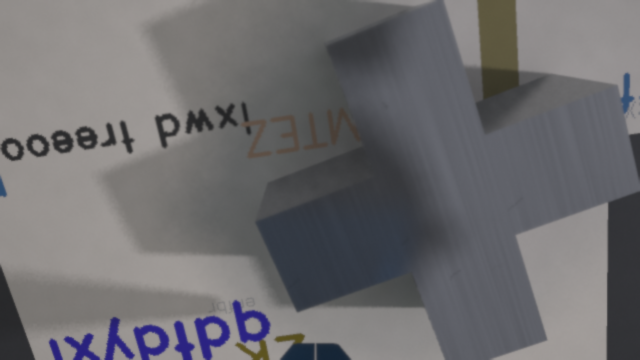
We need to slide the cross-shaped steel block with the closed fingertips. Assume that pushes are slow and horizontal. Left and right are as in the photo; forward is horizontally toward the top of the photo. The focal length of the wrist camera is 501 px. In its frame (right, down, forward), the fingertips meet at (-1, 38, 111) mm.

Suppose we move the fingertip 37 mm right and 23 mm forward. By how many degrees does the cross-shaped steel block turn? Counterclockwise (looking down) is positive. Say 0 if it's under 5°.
30
